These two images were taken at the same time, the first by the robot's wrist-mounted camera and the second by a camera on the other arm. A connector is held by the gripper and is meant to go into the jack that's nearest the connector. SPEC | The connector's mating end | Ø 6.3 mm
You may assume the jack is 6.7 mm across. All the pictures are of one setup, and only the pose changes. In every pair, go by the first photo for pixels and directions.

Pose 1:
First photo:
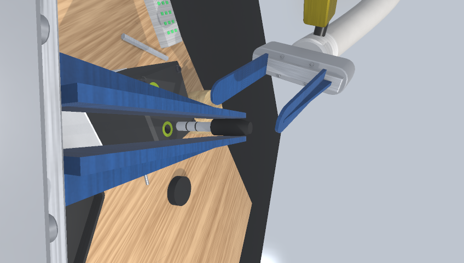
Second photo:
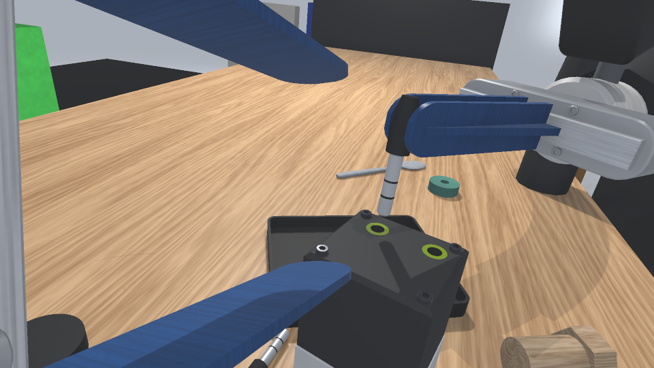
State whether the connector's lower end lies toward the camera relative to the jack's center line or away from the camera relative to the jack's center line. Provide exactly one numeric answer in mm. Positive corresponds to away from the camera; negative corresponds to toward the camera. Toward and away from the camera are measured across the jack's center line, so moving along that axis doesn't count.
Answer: 0.0
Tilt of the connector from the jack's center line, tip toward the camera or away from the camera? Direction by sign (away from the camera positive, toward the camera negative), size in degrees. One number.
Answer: +6

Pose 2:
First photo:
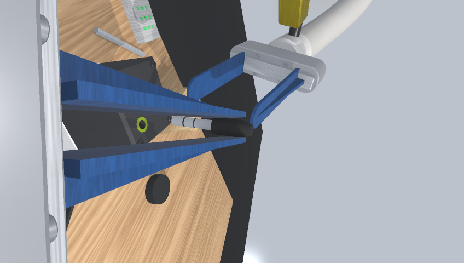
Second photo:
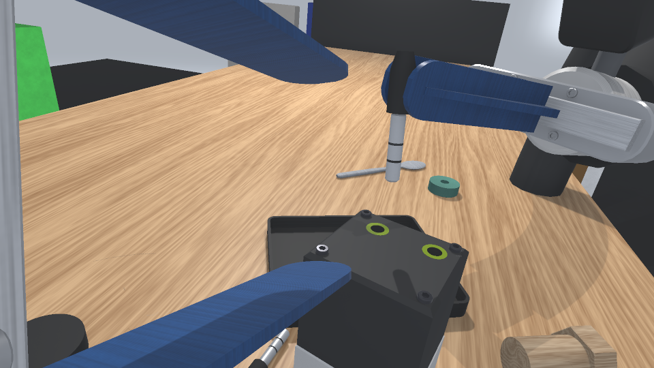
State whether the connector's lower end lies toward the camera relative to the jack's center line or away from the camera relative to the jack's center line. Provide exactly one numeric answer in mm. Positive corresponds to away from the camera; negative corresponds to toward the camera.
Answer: -1.4
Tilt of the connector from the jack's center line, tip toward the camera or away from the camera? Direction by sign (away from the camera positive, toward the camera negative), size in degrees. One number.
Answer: +2

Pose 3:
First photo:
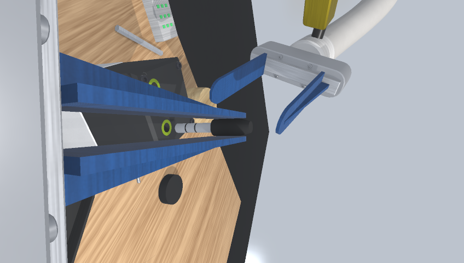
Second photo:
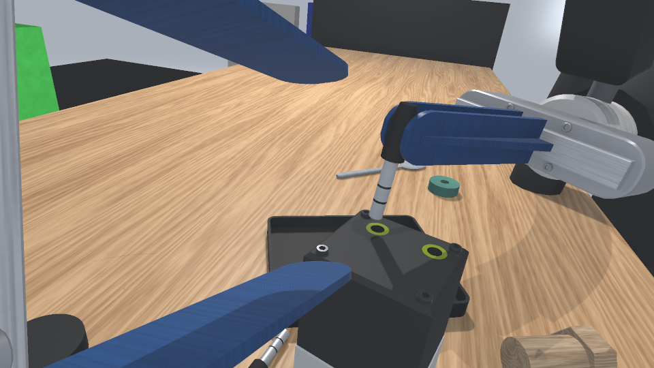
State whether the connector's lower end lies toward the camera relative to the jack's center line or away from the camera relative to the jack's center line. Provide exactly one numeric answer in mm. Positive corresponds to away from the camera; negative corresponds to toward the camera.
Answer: +2.5
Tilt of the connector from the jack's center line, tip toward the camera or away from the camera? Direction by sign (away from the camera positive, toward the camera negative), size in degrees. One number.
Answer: +7

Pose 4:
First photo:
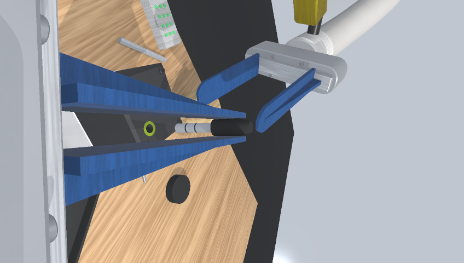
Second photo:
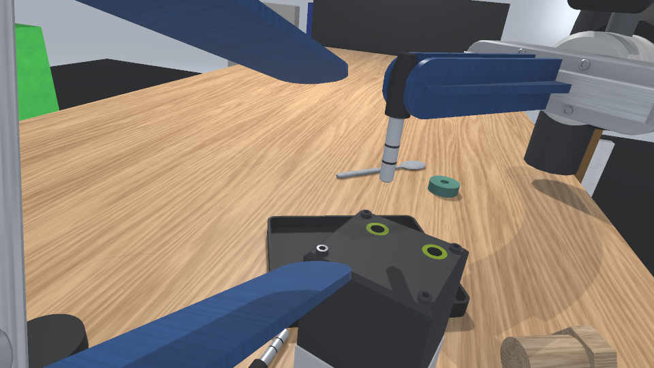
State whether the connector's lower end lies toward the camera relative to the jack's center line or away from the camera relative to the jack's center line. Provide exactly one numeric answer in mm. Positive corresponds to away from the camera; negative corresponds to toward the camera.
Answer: 0.0
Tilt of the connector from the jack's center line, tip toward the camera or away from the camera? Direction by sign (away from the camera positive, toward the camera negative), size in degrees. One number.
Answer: 0

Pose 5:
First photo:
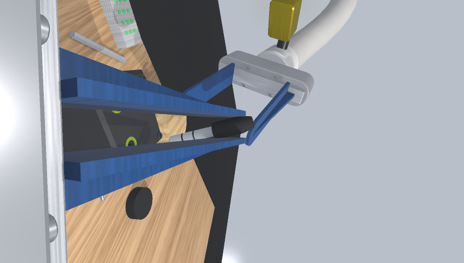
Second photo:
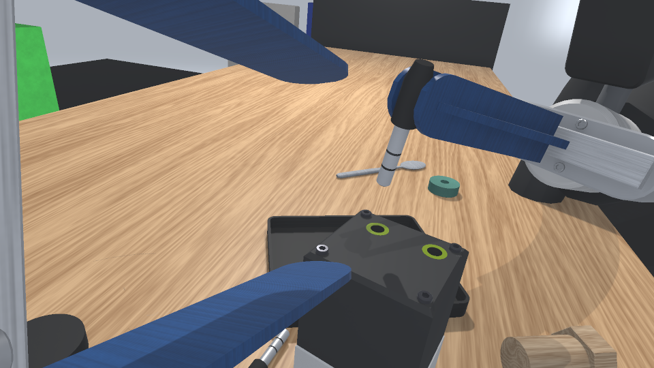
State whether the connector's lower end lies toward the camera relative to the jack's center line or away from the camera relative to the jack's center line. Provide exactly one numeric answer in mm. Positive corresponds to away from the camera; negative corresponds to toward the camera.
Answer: +3.4
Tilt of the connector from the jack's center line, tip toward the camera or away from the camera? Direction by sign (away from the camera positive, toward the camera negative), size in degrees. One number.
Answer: +1
